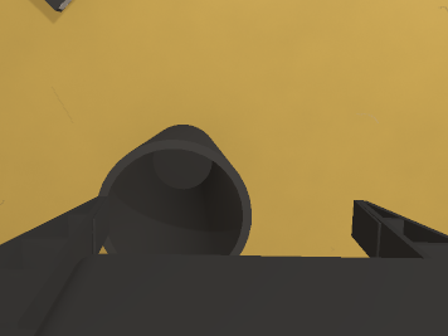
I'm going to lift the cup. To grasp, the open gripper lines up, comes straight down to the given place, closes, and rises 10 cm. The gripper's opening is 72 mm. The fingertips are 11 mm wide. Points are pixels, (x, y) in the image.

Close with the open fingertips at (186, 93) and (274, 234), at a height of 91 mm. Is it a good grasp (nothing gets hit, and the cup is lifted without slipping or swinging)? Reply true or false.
false
